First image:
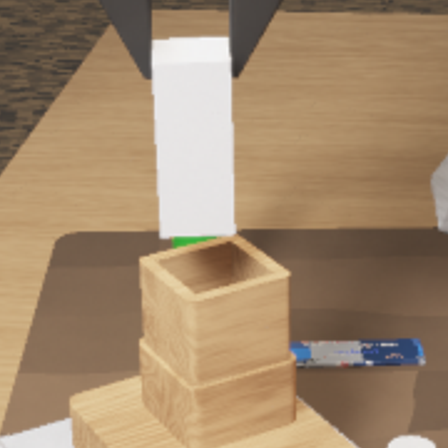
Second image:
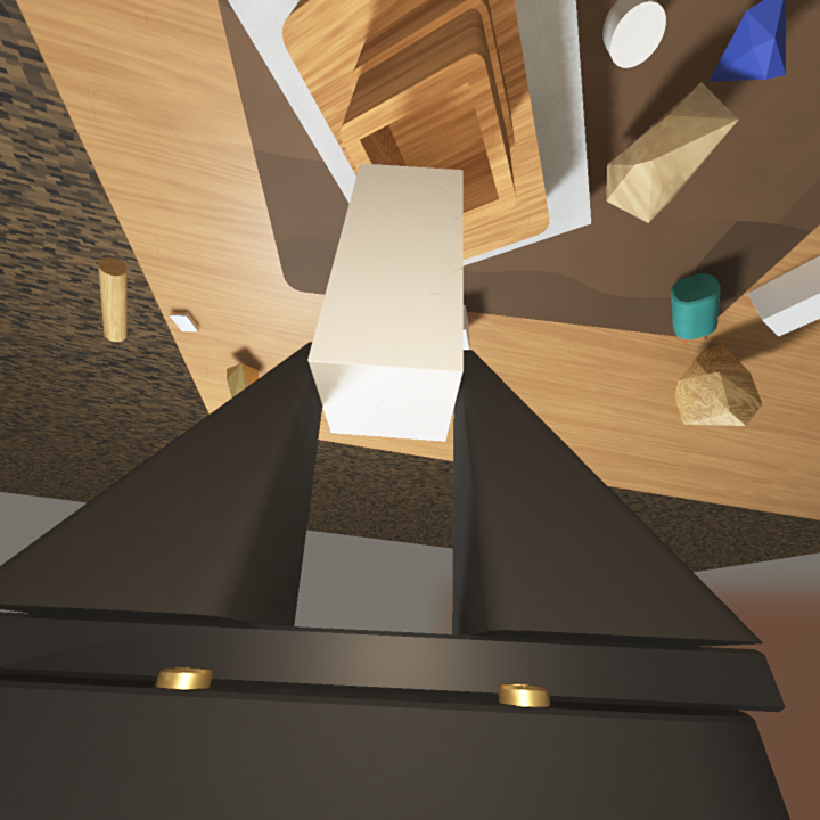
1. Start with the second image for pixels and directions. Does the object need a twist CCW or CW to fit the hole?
It needs a 27° twist CCW.
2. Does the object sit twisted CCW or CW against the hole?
It sits twisted 27° CW.
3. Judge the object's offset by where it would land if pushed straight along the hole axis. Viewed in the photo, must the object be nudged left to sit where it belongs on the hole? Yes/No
No
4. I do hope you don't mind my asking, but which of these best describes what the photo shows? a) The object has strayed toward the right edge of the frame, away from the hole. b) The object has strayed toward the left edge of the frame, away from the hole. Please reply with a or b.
b
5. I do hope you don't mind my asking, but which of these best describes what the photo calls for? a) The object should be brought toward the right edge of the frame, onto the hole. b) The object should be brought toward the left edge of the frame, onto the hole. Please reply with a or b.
a
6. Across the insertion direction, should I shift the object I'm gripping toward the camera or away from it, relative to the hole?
I should shift it toward the camera.
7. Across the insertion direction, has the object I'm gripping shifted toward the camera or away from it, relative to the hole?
It has shifted away from the camera.
